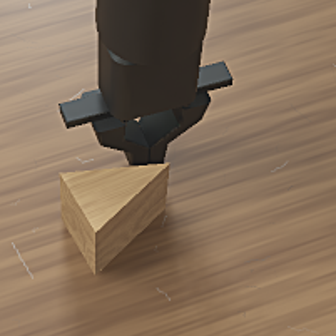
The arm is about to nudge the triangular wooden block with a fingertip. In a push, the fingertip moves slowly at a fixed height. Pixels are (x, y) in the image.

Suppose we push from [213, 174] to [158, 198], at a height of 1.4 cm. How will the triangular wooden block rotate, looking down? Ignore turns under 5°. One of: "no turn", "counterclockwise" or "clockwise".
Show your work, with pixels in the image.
In the image, it goes mostly left.
The center of mass is at [108, 212]. Projected to the push's height, it's at [107, 219].
The push's line passes through the center of mass.
Pushing left, through the center of mass, slides it with almost no turn.
Answer: no turn
